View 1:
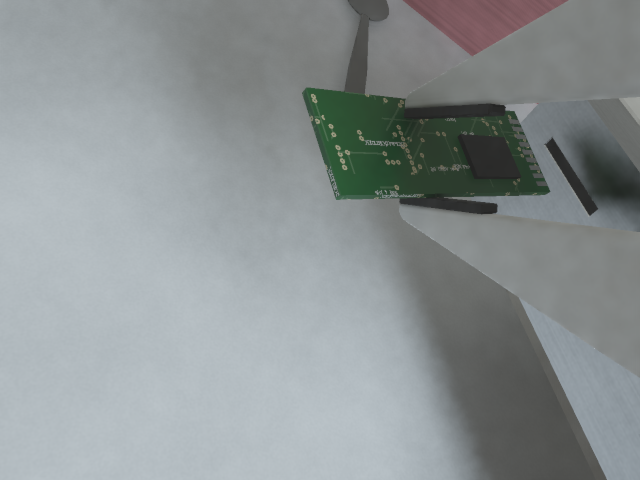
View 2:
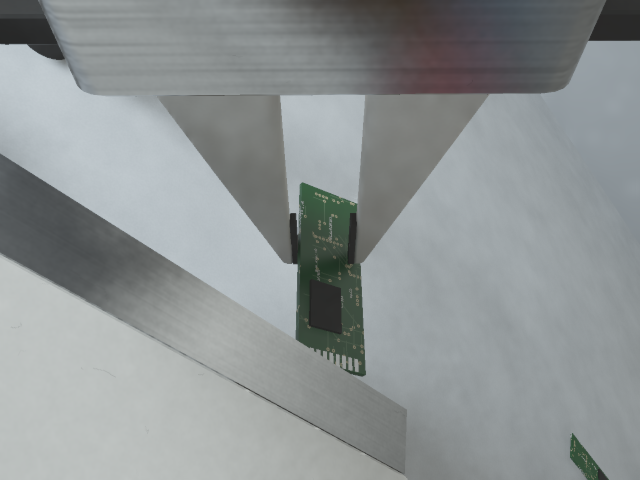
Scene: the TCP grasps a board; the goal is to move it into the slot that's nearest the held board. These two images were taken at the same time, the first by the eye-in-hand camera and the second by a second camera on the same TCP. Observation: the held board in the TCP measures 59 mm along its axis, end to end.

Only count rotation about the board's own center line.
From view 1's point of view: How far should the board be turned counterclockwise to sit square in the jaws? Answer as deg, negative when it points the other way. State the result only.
-32

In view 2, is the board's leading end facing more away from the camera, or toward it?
toward
